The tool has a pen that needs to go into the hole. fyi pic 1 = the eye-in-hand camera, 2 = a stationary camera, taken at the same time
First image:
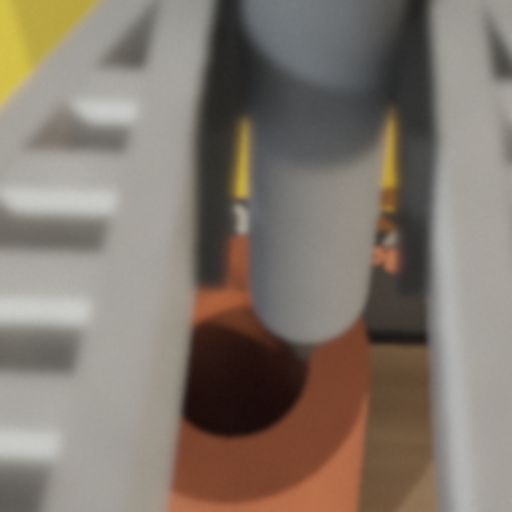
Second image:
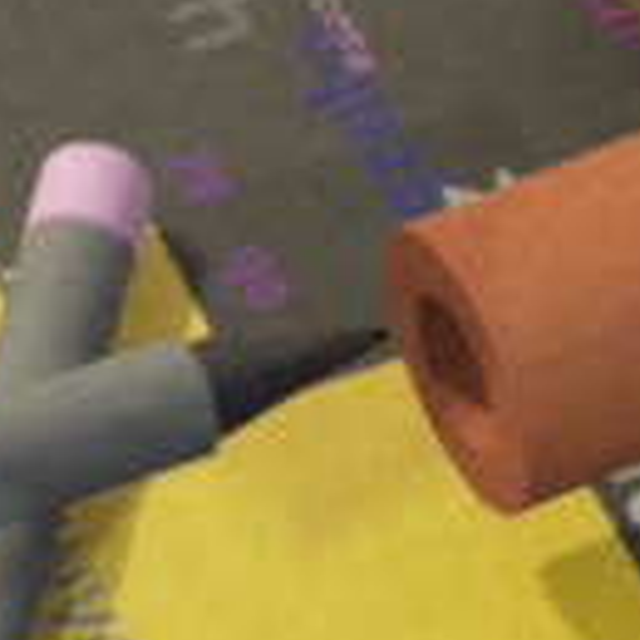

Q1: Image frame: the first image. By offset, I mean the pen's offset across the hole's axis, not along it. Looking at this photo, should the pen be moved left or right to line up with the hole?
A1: It should be moved left.
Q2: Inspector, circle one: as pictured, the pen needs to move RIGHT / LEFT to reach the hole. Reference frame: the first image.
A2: Left
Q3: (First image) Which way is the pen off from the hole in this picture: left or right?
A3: right
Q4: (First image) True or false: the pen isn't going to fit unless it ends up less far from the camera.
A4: False
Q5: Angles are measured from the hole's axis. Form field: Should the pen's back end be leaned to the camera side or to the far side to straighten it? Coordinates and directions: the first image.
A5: The back end should be leaned 4° to the far side.
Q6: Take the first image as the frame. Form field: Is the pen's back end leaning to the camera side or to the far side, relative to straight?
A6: The back end leans 4° to the camera side.
